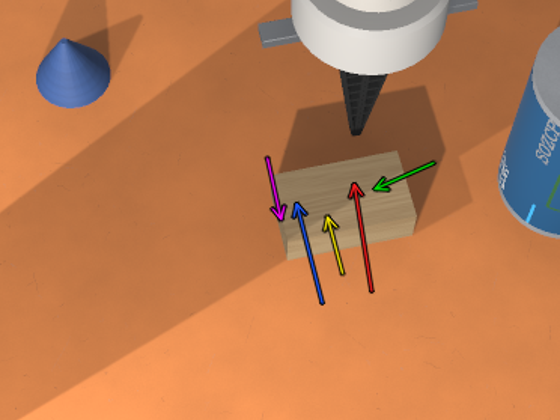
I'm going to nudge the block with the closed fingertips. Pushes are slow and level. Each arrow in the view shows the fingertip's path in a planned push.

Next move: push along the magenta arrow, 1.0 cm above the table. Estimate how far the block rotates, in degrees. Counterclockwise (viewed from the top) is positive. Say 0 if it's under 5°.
26
